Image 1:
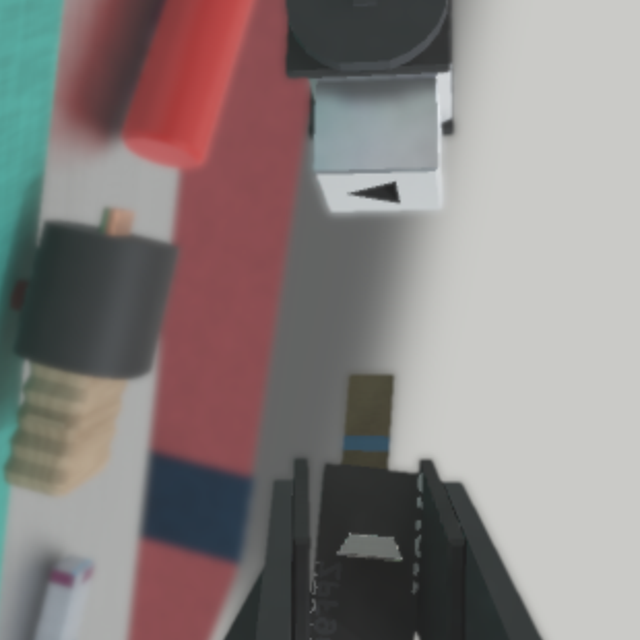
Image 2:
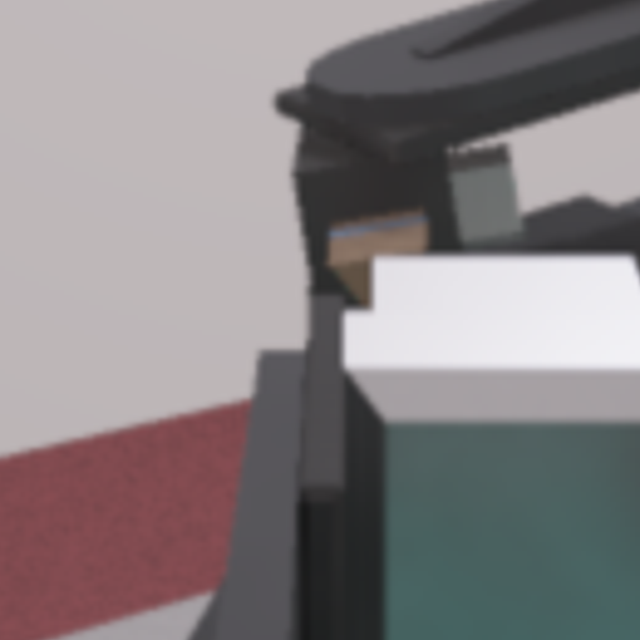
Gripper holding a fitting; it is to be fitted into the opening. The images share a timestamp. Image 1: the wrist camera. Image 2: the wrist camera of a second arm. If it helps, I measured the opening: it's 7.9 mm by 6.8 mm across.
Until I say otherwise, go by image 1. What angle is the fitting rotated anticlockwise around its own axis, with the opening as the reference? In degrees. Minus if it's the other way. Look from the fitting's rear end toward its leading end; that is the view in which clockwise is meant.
-10

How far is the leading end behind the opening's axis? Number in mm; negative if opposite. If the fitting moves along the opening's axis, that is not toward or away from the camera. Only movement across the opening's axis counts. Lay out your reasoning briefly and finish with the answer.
Image 1: leading end at [378, 376], opening at [380, 193]
Image 2: leading end at [382, 284], opening at [501, 394]
Let g be the gap along the axis, d the offset away from image 1's camera, and s the offset to the right in image 1
s ≈ -0.2 mm
In image 1 it looks 22.8 mm out along the axis: 0.93 g + 0.36 d = 22.8
In image 2 it looks -6.3 mm across the axis (right is positive): -1.0 d + 0.07 s = -6.3
Solving: g = 22.1 mm, d = 6.3 mm
Answer: 6.3

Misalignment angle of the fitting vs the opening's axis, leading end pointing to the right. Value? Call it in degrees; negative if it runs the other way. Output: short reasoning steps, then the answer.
Leading end at [378, 376]
20 mm back along its center line: [365, 549]
If it were straight, that would be at [377, 550]
The difference has a component of 11.7 px to the left
At about 8.62 px/mm, that's 11.7 / 8.62 = 1.4 mm
Its rear end leans asin(1.4 / 20) = 4° that way, so its leading end points to the right
Answer: 4

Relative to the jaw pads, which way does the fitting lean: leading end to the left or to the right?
right

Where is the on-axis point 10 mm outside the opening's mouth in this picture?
[380, 268]

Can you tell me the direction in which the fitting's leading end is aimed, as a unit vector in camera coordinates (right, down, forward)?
[0.10, -0.90, 0.42]

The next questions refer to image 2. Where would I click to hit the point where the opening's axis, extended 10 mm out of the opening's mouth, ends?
[491, 334]

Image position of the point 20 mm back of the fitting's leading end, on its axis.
[382, 217]

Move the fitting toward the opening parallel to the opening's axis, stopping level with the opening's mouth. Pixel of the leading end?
[387, 408]

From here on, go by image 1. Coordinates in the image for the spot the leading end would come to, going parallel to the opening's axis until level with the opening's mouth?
[379, 210]
